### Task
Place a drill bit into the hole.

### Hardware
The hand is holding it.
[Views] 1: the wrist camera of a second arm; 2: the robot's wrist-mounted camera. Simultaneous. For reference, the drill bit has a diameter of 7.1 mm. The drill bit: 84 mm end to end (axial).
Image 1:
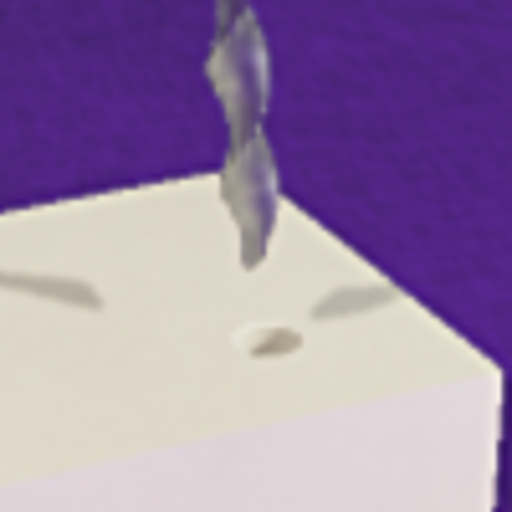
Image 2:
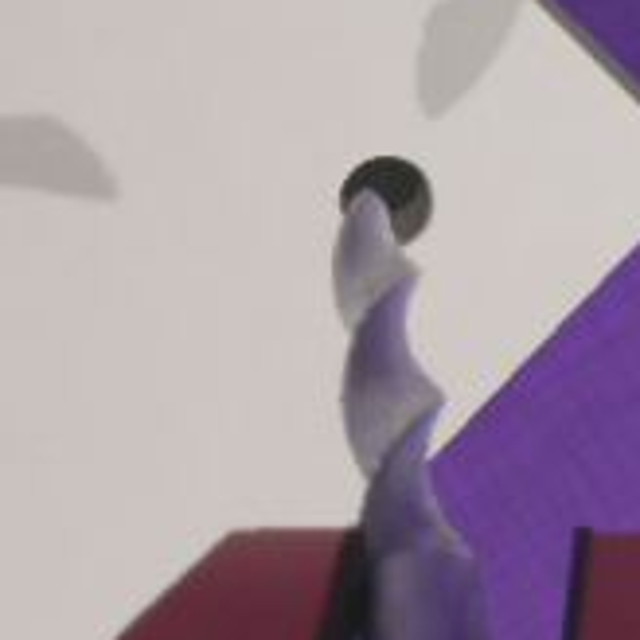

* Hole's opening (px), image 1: [266, 339]
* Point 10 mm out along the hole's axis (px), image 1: [266, 266]
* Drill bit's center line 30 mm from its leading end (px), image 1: [236, 55]
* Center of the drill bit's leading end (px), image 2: [371, 227]
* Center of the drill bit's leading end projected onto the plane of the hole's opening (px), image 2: [369, 206]
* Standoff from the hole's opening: 12.1 mm
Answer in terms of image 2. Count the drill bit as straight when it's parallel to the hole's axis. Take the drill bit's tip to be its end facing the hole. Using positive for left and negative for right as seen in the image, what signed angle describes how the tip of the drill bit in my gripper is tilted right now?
2°
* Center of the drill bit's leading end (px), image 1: [254, 250]
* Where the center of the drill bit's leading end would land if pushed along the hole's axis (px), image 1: [254, 339]
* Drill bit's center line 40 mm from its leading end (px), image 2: [410, 526]
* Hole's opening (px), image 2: [385, 202]
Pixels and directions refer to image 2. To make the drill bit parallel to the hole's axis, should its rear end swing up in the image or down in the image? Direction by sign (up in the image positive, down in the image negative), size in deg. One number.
+18
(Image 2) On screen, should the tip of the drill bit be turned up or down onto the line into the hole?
down
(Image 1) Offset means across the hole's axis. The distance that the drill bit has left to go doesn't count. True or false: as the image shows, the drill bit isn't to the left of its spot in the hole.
False
